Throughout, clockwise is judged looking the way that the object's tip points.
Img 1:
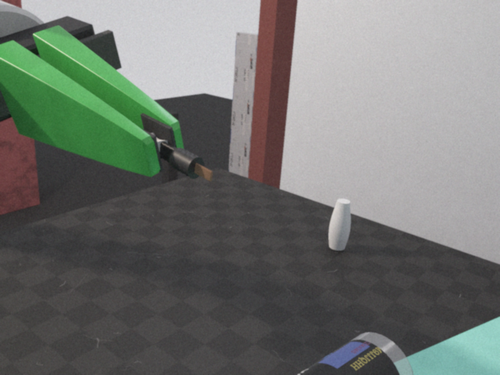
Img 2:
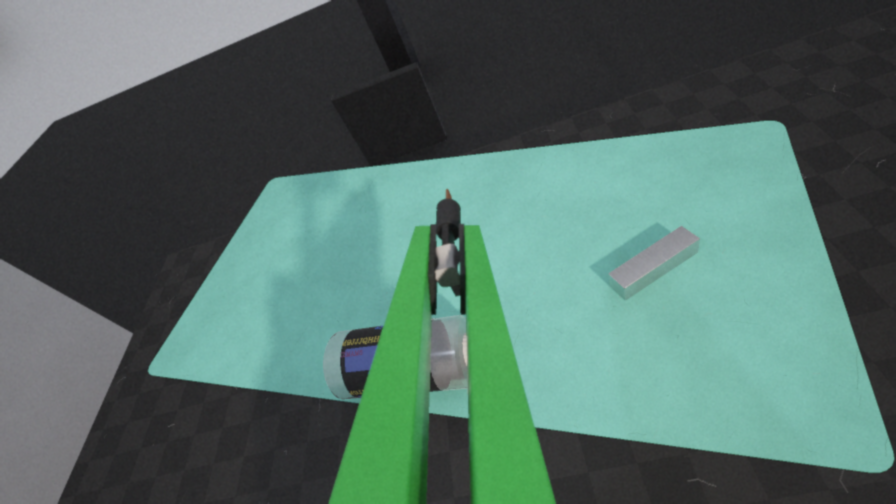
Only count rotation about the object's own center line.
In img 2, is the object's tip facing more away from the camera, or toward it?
away
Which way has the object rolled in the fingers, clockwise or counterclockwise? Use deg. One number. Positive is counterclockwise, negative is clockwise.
18
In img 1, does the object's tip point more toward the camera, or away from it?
toward
